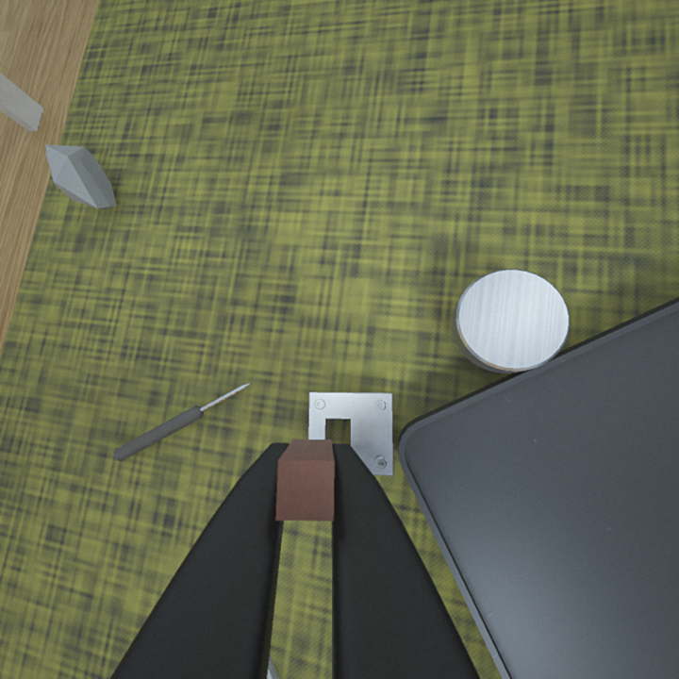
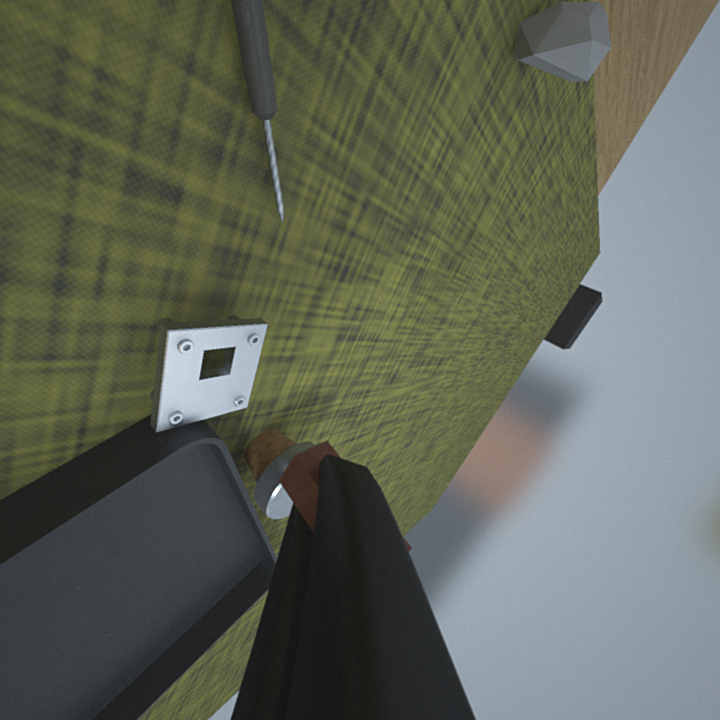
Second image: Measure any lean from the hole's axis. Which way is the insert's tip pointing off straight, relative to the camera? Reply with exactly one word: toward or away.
toward
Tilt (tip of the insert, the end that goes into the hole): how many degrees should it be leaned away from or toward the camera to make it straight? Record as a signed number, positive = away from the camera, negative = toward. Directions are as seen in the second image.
8°
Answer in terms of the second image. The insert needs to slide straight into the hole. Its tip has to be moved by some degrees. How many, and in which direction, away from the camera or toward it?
8 degrees, away from the camera.
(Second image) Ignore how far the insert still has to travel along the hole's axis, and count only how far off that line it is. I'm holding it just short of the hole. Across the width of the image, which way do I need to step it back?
To the right.
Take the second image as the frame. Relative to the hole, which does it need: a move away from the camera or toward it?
away
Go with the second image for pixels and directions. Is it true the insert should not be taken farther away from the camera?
No
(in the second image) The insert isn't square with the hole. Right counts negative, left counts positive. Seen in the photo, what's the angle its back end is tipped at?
8°
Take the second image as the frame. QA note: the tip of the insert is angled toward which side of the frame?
Right
